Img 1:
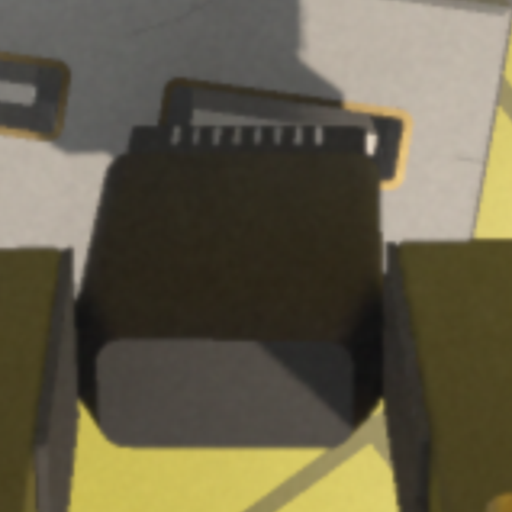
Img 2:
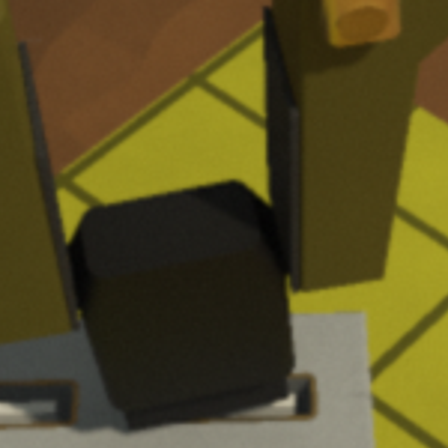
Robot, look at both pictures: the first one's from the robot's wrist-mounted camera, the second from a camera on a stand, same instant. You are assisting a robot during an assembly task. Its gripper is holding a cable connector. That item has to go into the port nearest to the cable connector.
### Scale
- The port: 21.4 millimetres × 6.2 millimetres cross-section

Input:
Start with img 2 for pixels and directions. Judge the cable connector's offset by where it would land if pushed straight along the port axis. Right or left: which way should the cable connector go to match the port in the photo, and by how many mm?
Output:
Right, 3.1 mm

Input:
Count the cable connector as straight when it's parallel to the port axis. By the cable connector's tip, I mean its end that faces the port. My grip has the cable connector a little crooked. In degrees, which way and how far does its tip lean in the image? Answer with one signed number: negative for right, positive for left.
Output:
-3°

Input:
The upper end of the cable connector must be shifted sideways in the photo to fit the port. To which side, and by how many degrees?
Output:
Right, 3°

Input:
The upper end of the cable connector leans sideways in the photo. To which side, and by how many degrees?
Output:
Left, 3°

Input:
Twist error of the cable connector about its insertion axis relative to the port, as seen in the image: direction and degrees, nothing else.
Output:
counterclockwise 10°

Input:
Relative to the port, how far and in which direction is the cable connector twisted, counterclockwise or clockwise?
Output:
It's twisted 10° counterclockwise.

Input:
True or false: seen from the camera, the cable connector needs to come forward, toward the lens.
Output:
False

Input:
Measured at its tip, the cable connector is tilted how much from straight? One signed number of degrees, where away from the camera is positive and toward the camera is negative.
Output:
+10°

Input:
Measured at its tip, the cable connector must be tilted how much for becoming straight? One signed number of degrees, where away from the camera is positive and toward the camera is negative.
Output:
-10°

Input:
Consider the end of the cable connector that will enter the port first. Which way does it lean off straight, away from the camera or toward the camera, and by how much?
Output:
Away from the camera, 10°
